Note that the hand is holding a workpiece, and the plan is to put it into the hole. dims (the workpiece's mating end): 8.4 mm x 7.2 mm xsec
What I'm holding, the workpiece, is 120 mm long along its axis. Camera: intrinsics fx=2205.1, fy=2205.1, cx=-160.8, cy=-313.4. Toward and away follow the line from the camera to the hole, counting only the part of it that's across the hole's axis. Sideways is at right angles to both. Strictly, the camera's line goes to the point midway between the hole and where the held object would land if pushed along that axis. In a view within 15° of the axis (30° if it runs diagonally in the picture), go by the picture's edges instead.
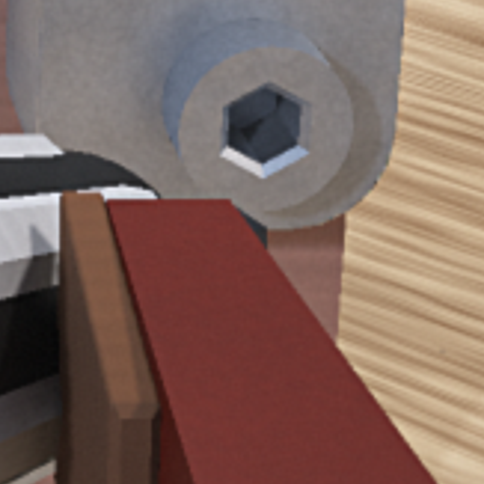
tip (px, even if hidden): (230, 246)
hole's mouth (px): (266, 130)
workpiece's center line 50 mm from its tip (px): (102, 280)
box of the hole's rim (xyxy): [229, 92, 303, 166]
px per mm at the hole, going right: 9.3
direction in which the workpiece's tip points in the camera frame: [0.36, 0.18, 0.92]
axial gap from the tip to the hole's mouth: 23.2 mm
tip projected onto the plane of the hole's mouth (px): (176, 143)
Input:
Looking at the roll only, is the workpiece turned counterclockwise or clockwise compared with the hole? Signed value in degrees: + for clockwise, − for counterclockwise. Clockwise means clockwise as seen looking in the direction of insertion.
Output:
-1
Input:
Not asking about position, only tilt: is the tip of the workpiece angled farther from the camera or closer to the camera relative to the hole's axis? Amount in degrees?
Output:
farther, 34°
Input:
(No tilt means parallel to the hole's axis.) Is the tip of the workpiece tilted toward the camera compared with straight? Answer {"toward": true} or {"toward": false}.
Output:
{"toward": false}
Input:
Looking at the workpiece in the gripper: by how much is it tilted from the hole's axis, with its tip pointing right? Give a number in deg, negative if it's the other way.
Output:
+10
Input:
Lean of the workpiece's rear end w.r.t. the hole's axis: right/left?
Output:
left
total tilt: 35°
